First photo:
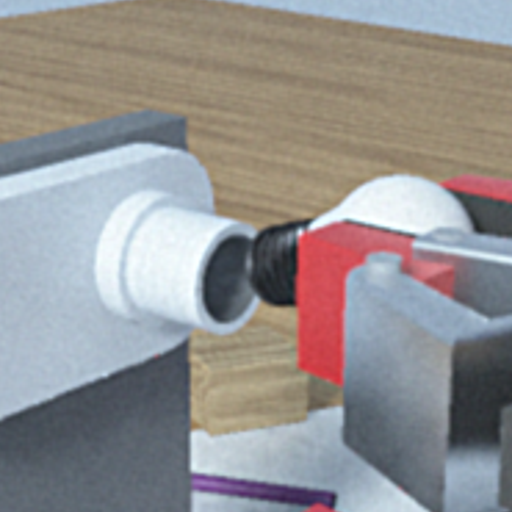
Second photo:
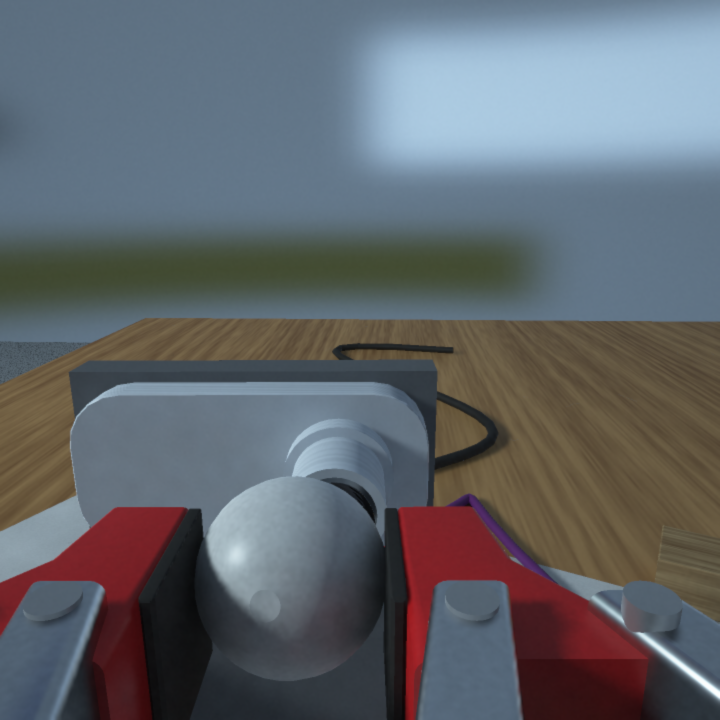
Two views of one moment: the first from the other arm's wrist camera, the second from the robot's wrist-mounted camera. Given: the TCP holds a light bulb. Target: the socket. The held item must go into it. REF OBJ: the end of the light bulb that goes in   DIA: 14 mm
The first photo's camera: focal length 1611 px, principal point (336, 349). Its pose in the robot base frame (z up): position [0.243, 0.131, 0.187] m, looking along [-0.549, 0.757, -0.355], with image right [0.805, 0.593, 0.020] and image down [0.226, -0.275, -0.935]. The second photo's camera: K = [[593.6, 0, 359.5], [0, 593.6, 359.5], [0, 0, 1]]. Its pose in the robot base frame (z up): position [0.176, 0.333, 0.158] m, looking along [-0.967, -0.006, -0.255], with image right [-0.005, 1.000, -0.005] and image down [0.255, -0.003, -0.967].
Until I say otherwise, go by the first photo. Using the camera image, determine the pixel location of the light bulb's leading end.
(275, 266)

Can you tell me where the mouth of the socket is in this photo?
(231, 278)

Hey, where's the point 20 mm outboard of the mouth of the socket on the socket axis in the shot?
(327, 304)

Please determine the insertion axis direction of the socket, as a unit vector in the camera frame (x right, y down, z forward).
[-0.80, -0.23, 0.55]

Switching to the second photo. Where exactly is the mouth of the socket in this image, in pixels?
(335, 516)

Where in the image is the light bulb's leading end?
(335, 522)

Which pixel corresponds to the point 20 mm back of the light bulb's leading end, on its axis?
(309, 553)

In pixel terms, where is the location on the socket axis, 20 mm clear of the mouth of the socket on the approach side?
(329, 583)

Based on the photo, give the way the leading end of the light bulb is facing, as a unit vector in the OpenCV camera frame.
[0.14, 0.06, 0.99]

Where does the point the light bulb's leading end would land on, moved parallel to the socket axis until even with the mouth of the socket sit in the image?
(337, 497)

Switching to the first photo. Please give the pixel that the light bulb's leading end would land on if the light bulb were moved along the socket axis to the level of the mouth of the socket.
(233, 255)

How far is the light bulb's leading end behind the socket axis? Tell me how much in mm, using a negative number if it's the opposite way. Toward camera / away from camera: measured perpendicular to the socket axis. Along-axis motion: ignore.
-1.0

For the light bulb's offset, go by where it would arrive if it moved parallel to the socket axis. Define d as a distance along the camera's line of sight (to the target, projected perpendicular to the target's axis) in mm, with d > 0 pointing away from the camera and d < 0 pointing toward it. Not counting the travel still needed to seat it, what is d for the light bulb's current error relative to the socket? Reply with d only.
-1.0

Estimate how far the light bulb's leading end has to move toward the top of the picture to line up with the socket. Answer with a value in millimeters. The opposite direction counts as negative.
-3.8

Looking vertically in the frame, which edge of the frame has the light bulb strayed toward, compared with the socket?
The top edge

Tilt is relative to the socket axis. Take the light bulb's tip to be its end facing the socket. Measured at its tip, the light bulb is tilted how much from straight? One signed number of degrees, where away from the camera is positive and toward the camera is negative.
+14°

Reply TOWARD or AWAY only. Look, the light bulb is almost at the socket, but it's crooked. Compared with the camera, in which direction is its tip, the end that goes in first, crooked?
AWAY

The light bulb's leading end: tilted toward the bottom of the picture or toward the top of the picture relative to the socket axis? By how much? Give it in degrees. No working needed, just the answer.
14° down
